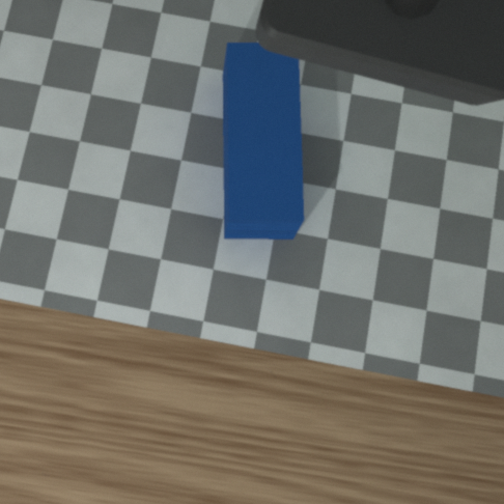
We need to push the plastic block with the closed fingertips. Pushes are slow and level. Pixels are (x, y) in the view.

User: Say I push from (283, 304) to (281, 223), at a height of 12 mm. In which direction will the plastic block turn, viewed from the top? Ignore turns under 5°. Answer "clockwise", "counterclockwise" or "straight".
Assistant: straight
